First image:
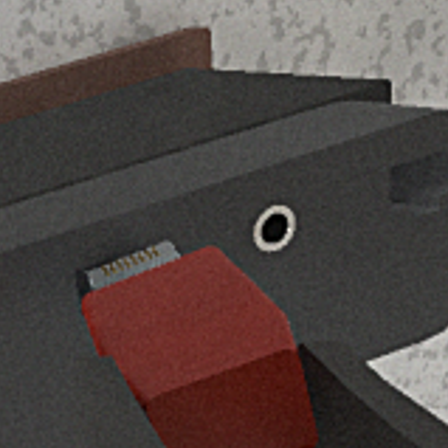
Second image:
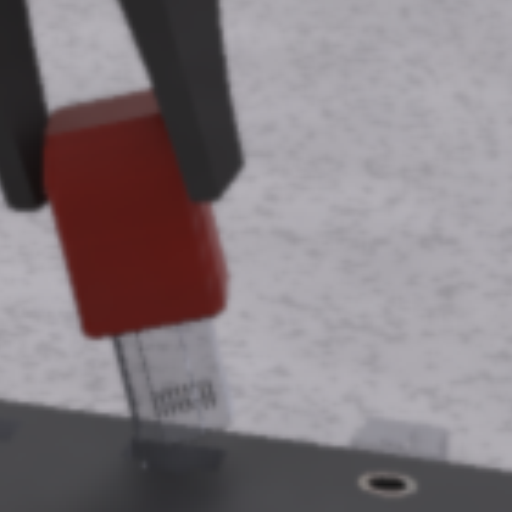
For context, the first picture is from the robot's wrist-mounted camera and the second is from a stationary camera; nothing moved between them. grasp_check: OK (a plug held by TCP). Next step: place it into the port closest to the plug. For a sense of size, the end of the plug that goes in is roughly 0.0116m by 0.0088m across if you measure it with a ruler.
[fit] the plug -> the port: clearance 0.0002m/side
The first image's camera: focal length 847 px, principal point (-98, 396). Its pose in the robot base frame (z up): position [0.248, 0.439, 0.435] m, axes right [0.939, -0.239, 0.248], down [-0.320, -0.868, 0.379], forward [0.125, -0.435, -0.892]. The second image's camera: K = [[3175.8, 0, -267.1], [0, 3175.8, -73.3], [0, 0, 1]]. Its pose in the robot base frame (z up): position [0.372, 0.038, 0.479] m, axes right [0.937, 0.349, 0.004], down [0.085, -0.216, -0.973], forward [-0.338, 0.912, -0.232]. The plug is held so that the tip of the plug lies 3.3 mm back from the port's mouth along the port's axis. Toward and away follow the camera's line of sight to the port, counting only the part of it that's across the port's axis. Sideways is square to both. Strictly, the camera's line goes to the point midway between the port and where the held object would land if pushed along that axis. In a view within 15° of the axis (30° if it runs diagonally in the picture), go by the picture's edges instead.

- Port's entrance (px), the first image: (116, 281)
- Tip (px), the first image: (133, 276)
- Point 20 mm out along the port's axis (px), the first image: (193, 323)
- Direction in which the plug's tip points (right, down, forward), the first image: [0.00, -0.48, 0.88]
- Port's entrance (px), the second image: (174, 453)
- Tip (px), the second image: (186, 425)
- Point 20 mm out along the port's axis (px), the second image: (180, 297)
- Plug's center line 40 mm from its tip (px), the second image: (109, 114)
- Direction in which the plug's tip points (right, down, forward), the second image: [0.25, 0.95, 0.17]
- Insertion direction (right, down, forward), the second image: [0.00, 0.97, 0.23]
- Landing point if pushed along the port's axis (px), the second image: (185, 451)
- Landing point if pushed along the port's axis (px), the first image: (121, 271)
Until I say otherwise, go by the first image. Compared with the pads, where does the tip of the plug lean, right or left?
Right
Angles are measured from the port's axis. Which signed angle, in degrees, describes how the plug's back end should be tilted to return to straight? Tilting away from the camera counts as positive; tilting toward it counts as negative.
+10°
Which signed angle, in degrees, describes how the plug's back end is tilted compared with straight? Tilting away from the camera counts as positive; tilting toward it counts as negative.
-10°
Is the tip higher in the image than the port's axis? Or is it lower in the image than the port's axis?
Higher
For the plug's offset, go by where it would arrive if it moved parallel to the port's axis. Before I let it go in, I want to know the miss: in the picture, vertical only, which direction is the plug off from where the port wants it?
Up
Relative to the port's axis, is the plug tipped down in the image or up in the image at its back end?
Down
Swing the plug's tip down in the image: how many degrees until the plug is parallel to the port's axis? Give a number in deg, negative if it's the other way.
12
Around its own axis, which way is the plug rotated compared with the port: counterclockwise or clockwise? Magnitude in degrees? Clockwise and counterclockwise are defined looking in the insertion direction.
Counterclockwise, 10 degrees
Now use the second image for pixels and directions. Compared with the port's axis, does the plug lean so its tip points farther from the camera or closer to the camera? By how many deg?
Closer, 1 degree
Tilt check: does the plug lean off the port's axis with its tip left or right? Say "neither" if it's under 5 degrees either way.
Right
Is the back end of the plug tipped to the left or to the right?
left
